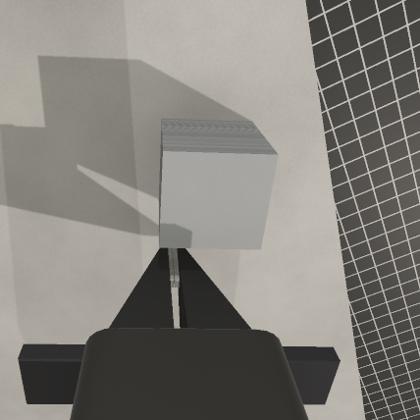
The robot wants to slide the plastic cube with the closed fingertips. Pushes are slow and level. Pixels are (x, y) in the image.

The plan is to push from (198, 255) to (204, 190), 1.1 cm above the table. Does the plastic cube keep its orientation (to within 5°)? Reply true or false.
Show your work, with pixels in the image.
In the image, it goes mostly up.
The center of mass is at (208, 180). Projected to the push's height, it's at (206, 172).
The push's line passes through the center of mass.
Pushing up, through the center of mass, slides it with almost no turn.
Answer: true
